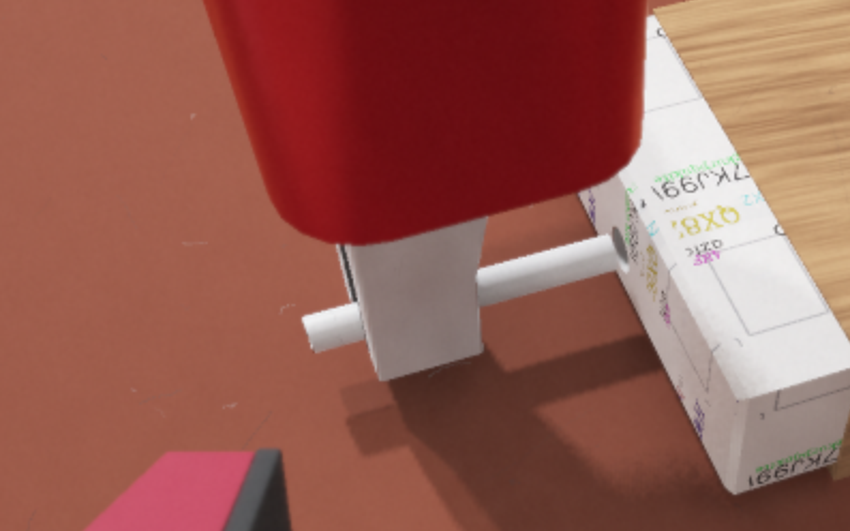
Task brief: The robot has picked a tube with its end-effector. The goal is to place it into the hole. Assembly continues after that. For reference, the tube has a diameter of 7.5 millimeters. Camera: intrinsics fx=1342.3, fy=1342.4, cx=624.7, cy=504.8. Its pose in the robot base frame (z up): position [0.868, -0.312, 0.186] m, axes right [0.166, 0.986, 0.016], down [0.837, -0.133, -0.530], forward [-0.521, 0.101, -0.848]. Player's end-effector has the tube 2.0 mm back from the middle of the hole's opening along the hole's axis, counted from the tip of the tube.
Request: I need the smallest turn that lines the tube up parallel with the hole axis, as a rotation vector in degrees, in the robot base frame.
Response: [0, 0, 0]

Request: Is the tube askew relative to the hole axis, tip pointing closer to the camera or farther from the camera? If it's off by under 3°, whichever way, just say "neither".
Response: neither

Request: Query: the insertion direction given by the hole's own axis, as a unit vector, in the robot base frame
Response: [-0.20, 0.98, 0.00]

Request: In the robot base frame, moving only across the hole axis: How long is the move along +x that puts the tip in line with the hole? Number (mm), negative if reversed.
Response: 0
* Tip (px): (611, 252)
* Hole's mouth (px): (620, 249)
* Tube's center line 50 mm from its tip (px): (379, 315)
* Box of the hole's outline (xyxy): [612, 227, 628, 270]
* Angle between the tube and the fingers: 90.0°
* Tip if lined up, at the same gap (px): (611, 251)
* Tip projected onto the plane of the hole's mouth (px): (620, 249)
